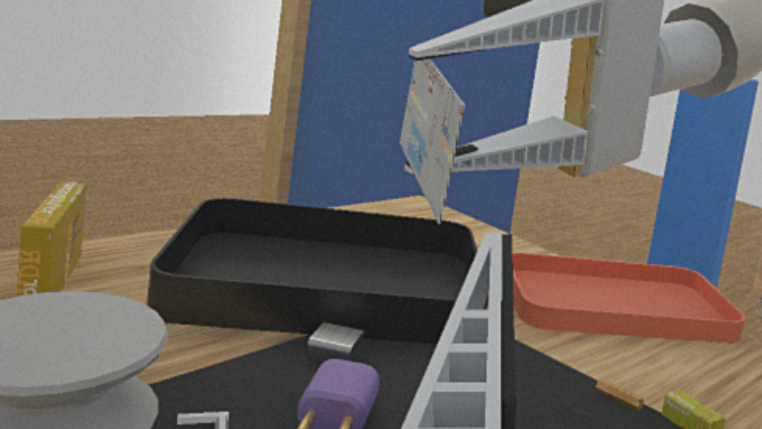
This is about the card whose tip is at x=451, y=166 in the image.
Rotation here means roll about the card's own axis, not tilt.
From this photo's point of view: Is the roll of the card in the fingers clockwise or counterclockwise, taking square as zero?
Clockwise

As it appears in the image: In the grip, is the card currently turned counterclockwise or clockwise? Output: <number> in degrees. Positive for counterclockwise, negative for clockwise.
-8
